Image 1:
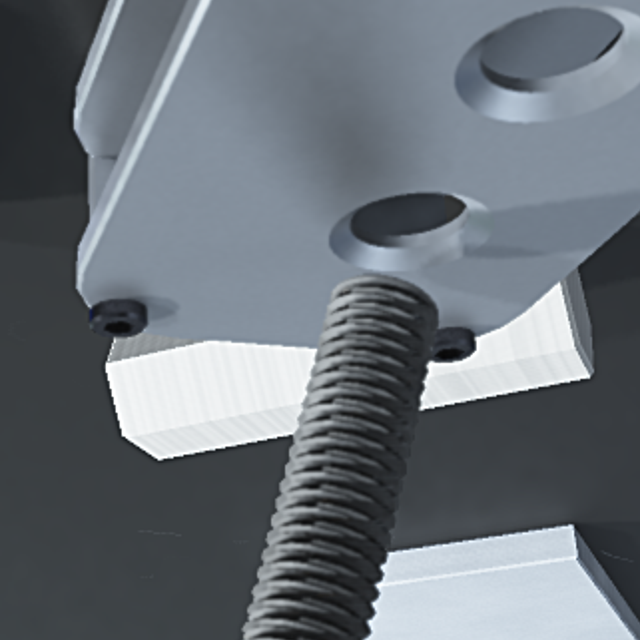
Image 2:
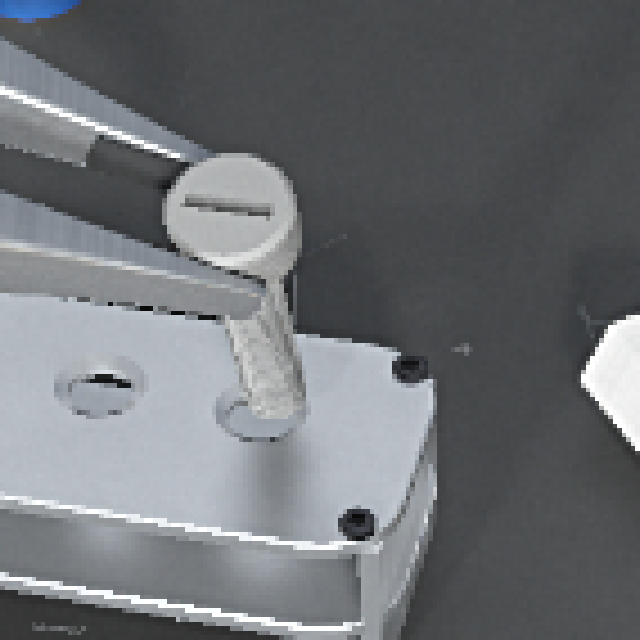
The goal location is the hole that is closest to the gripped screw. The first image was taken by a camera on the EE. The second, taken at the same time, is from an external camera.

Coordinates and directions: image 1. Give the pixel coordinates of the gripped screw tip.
(385, 303)
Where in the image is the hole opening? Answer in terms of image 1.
(410, 233)
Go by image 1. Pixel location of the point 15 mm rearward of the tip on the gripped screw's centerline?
(350, 451)
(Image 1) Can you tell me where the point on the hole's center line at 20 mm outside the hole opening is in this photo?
(436, 445)
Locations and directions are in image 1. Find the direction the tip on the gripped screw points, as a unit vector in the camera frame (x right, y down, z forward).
[0.27, -0.84, 0.48]
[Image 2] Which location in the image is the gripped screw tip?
(275, 393)
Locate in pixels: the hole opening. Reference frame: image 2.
(261, 409)
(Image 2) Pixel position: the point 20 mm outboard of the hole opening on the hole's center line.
(256, 313)
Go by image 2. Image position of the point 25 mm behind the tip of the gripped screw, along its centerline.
(255, 311)
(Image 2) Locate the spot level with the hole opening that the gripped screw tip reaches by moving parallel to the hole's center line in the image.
(277, 419)
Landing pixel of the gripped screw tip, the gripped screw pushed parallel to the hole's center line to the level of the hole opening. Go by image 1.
(379, 247)
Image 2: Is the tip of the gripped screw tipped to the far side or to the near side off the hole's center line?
Far side
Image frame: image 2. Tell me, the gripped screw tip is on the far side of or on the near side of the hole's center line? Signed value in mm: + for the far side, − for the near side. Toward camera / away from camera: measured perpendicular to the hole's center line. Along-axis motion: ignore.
-3
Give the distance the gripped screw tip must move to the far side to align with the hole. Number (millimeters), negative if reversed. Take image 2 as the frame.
+3
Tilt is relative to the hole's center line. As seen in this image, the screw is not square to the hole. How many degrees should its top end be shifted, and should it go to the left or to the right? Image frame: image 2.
6 degrees, to the right
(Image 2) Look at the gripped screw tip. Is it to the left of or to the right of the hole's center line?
Right
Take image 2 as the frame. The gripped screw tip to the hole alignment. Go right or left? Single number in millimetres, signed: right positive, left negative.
-2
